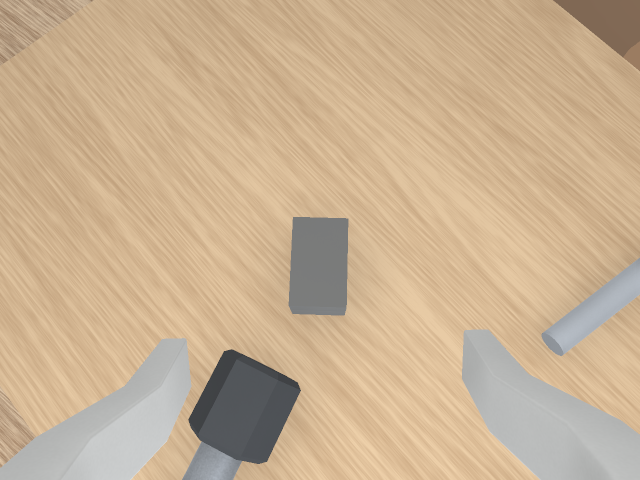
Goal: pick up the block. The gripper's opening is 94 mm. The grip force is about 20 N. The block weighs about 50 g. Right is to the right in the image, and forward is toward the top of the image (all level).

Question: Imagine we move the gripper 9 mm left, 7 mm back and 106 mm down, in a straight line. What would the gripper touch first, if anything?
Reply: The dumbbell

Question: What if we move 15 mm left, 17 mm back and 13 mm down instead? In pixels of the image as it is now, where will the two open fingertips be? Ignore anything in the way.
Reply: (154, 413) and (416, 406)
